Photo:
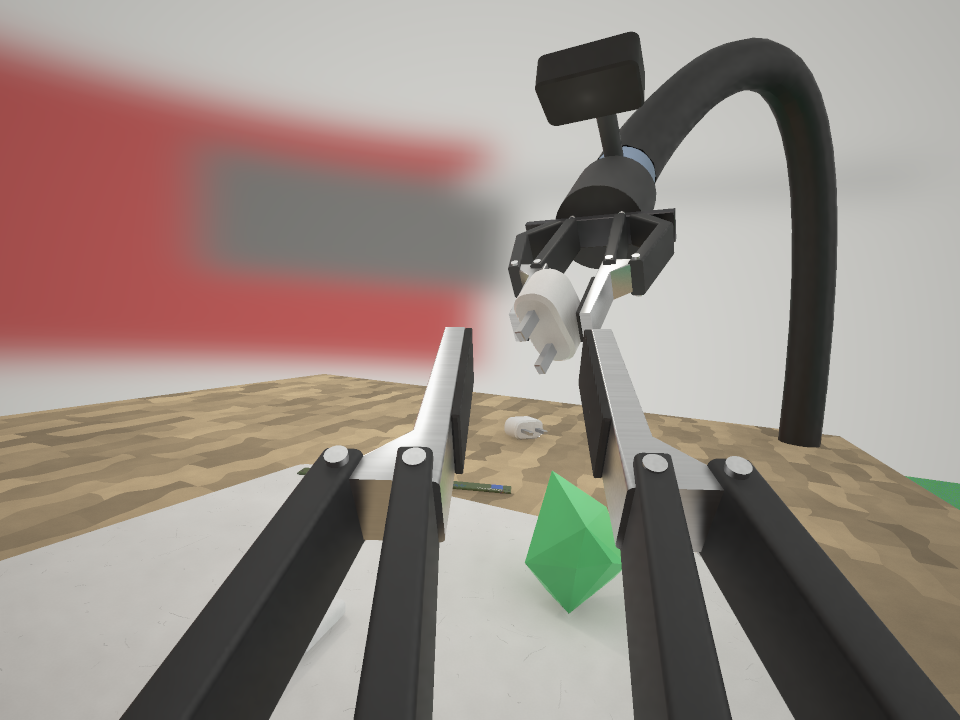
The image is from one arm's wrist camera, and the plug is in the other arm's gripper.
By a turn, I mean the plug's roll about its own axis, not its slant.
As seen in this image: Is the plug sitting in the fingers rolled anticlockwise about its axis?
yes
